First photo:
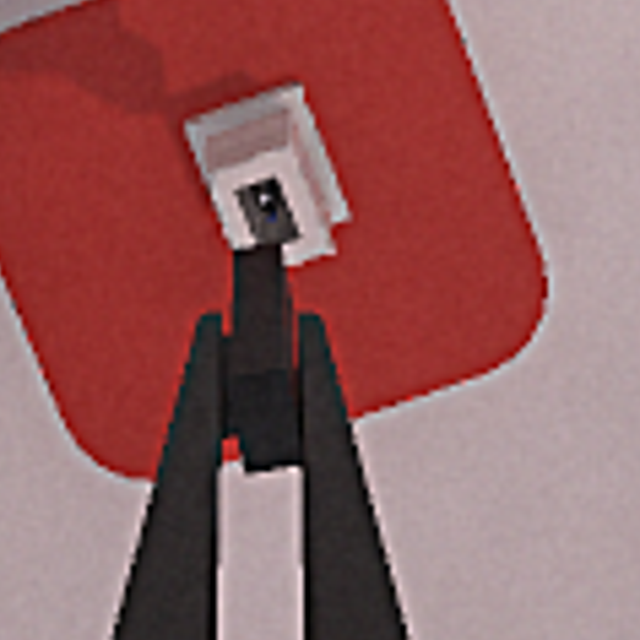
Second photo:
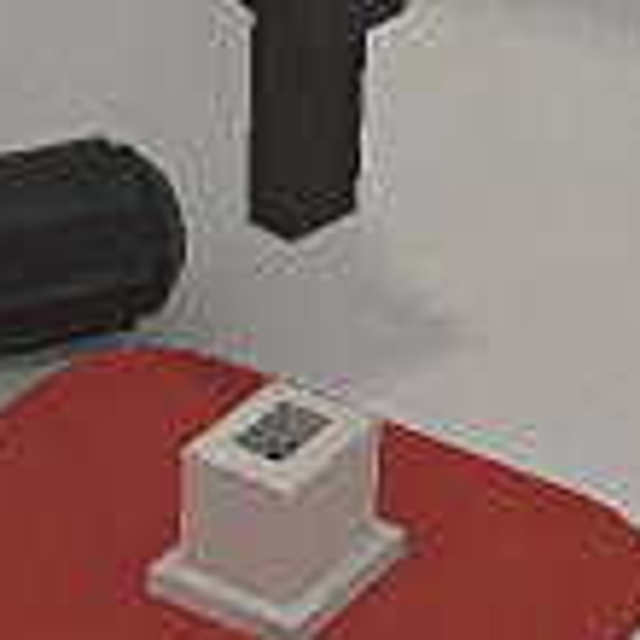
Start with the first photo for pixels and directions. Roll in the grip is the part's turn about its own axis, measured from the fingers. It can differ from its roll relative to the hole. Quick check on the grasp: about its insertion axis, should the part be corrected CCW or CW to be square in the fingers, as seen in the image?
CW
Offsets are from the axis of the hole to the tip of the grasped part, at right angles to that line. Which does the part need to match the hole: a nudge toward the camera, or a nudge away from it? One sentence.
It needs a nudge away from the camera.
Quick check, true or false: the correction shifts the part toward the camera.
False
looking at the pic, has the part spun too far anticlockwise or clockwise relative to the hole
clockwise
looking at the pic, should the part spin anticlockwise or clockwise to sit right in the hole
anticlockwise
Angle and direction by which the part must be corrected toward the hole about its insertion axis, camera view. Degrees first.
10° counterclockwise
